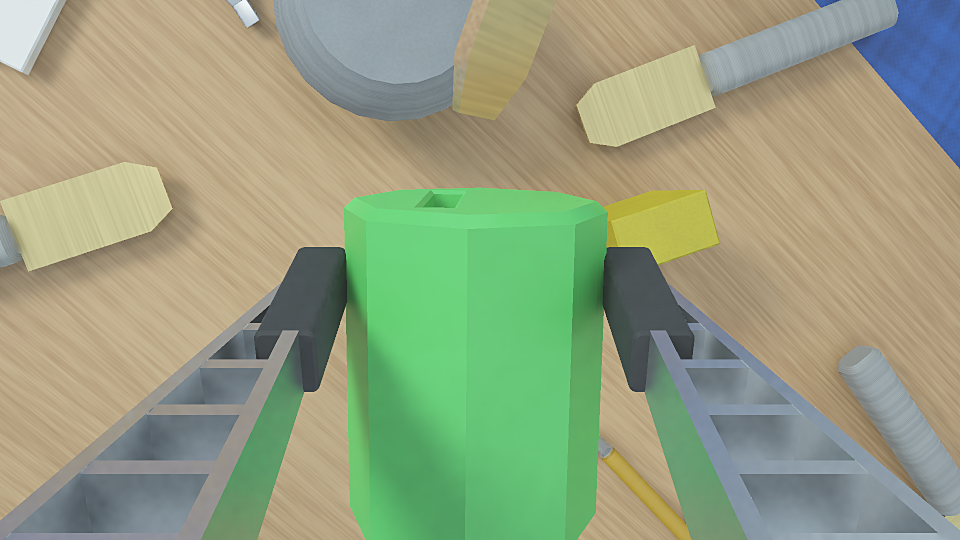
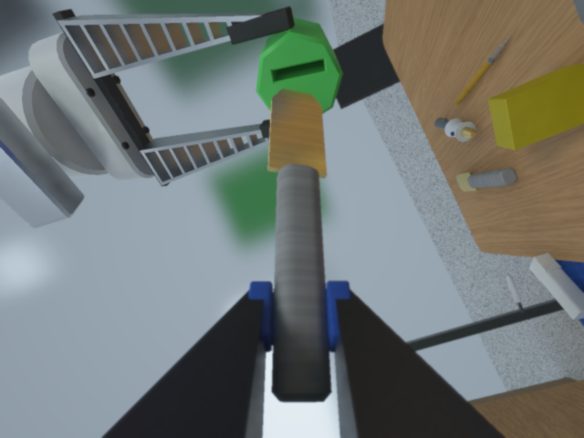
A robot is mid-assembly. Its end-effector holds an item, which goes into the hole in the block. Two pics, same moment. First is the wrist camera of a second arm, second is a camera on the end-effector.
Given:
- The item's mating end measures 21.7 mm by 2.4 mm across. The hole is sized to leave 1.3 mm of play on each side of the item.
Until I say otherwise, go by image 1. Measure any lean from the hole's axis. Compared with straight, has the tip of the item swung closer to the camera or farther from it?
farther

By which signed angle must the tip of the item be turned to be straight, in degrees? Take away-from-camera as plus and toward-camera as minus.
-4°

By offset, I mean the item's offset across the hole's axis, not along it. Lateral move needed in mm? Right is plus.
-4.9 mm

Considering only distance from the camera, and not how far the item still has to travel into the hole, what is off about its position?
It is too close to the camera

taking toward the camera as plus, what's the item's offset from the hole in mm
+2.2 mm

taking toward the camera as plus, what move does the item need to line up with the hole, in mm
-2.2 mm

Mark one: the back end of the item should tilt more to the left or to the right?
left

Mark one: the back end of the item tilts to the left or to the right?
right

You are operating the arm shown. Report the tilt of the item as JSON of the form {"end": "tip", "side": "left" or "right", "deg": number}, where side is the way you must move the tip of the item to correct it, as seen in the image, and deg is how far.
{"end": "tip", "side": "right", "deg": 20}
